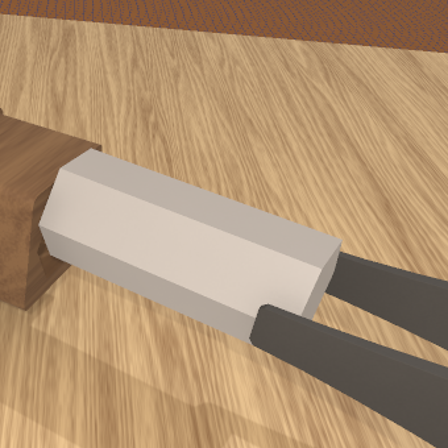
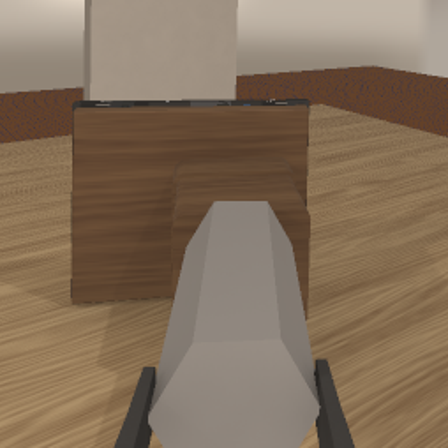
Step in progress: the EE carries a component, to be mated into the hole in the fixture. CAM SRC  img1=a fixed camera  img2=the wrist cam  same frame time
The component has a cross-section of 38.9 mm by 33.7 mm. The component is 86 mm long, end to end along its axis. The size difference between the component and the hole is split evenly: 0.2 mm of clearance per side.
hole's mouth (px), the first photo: (64, 226)
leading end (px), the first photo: (70, 202)
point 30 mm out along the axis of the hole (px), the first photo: (141, 254)
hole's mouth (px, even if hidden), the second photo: (242, 272)
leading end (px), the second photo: (239, 245)
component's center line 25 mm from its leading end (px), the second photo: (238, 279)
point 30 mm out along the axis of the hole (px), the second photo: (249, 316)
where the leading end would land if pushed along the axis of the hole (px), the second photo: (239, 243)
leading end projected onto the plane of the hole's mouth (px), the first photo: (65, 200)
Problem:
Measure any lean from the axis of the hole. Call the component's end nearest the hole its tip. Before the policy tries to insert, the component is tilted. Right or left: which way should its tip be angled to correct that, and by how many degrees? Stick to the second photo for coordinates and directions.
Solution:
Left, 5 degrees
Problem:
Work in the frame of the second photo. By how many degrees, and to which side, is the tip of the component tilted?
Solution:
5° to the right
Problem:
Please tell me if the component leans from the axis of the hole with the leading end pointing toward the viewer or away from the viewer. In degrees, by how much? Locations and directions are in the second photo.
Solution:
1° away
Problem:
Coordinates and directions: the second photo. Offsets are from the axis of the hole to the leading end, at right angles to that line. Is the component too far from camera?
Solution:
No
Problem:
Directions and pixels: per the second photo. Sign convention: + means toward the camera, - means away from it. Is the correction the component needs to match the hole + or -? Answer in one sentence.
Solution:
The correction is -.
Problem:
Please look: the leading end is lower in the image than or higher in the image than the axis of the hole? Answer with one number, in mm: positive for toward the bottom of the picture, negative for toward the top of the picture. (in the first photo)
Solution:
-8.7
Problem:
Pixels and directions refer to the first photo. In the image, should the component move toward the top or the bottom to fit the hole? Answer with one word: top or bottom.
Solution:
bottom
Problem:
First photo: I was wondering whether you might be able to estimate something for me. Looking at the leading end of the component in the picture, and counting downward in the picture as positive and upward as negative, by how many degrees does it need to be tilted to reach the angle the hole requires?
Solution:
+3°
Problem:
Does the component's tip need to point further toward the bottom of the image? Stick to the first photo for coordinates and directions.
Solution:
Yes
